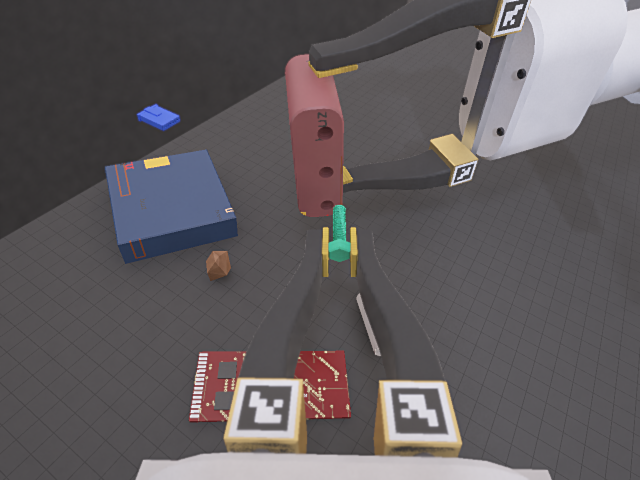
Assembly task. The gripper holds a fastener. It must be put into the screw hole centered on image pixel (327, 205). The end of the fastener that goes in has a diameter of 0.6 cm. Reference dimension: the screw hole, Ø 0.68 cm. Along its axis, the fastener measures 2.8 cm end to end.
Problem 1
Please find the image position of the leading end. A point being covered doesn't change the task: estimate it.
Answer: [339, 208]

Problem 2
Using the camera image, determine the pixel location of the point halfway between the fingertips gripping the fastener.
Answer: [339, 238]

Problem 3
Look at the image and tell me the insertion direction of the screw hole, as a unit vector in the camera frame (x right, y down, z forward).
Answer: [-0.10, -0.76, 0.65]

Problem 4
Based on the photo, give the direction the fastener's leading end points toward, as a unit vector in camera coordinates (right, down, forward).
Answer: [0.03, -0.76, 0.65]

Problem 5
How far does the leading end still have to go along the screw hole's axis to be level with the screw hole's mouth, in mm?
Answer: 9.3 mm

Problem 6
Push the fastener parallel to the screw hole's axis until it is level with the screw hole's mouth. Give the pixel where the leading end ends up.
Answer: [336, 195]

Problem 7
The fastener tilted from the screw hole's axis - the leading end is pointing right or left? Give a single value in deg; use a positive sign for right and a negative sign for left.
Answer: 7.2

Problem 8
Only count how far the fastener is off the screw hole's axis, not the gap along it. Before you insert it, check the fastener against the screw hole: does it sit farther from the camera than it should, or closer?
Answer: Closer

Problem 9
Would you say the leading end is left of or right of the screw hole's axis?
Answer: right

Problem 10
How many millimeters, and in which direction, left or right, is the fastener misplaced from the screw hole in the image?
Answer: 5.6 mm, right
